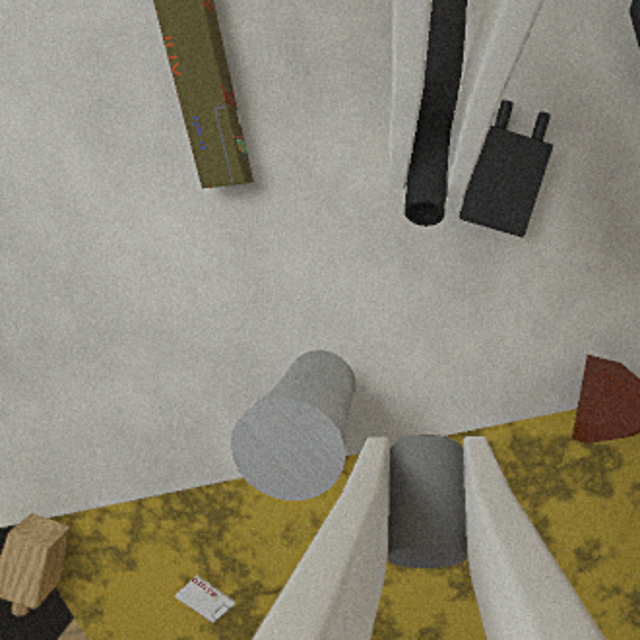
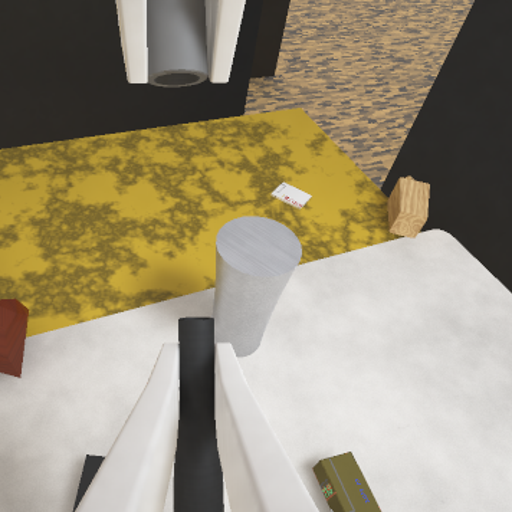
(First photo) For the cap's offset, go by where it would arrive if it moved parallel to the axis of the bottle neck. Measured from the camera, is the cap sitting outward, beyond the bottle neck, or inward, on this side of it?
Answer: Inward
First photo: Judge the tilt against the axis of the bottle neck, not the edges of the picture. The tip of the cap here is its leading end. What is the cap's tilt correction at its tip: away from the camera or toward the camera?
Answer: The tip needs 10° toward the camera.
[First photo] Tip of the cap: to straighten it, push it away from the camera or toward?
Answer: Toward
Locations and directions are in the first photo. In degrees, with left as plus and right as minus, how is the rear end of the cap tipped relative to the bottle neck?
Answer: -4°
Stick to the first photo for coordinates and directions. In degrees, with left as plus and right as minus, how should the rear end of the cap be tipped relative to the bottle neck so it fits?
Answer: +4°
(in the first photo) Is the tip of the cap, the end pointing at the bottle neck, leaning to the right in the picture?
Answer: No
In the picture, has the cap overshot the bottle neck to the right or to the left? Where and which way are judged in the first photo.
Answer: It has overshot to the right.
